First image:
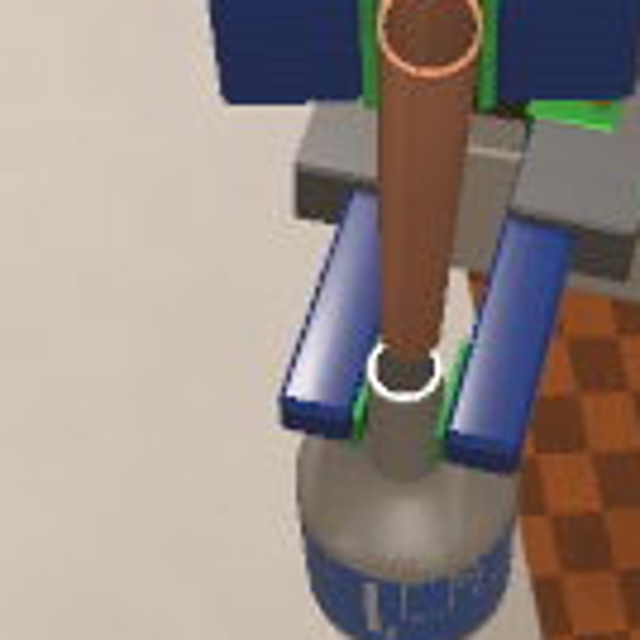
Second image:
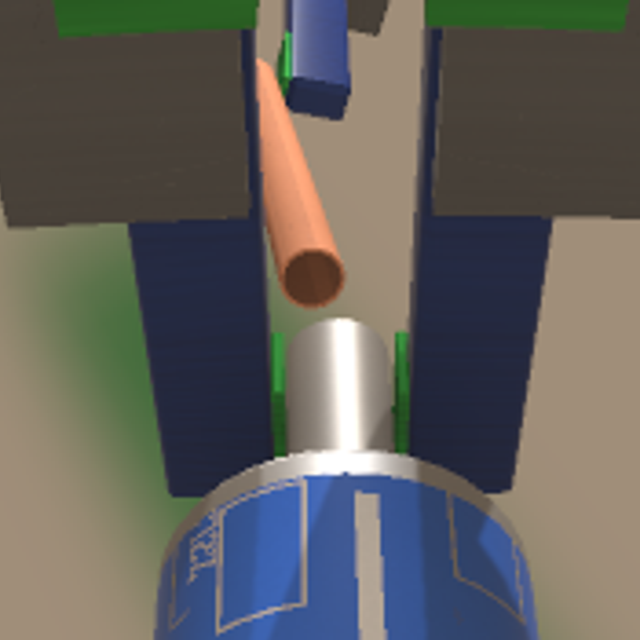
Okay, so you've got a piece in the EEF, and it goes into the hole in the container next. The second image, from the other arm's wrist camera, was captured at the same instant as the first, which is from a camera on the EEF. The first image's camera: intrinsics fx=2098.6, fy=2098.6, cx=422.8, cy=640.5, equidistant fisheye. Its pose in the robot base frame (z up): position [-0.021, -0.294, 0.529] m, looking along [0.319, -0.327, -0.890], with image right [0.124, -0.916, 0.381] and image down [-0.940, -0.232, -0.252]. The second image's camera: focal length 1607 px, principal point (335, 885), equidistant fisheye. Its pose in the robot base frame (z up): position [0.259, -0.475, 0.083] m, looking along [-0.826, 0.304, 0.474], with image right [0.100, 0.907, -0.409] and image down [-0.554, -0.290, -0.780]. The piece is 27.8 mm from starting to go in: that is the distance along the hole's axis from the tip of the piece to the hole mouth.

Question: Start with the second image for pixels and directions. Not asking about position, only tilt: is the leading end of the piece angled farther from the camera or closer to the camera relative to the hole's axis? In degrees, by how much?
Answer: Closer, 17.2°
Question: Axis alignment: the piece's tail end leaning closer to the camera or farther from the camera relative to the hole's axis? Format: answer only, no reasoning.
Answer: Farther
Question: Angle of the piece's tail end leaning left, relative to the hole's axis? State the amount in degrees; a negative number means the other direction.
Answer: 5.3
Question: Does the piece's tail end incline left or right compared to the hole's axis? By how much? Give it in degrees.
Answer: Left, 5.3°
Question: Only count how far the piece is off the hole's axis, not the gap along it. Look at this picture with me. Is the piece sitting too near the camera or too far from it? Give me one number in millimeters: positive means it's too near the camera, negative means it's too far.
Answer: -8 mm
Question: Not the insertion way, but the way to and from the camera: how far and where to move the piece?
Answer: 8 mm closer to the camera
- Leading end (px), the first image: (410, 330)
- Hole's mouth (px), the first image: (404, 368)
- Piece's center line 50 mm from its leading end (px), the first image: (415, 254)
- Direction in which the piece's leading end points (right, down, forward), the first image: [-0.02, 0.05, 1.00]
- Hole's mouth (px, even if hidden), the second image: (337, 356)
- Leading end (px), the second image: (312, 278)
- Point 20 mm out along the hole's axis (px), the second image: (334, 265)
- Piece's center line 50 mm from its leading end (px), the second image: (284, 184)
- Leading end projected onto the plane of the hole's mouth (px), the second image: (313, 402)
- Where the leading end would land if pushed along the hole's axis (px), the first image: (411, 413)
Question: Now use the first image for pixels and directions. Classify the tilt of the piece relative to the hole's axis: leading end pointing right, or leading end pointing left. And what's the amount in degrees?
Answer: Left, 0.9°
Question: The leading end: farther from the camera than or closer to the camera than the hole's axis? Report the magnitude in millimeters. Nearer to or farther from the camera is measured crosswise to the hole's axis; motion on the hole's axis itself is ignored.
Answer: Closer, 8 mm
